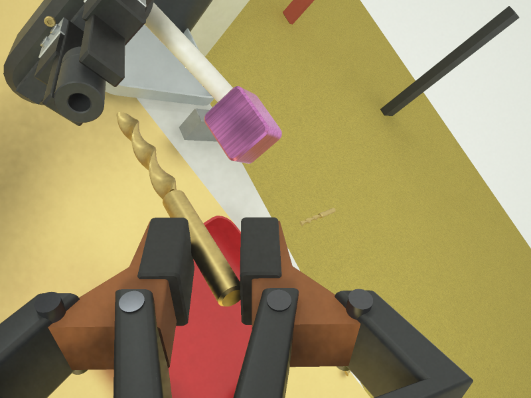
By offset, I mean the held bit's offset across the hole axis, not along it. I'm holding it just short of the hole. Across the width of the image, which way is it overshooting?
To the right.
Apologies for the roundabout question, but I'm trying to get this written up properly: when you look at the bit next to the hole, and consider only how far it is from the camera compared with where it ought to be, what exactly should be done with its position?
Move it farther from the camera
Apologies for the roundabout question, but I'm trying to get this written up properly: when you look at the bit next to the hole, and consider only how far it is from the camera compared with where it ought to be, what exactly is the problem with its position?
It's too close to the camera
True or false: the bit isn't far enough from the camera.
True
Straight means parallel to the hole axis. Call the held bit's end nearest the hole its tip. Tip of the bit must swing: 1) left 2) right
2
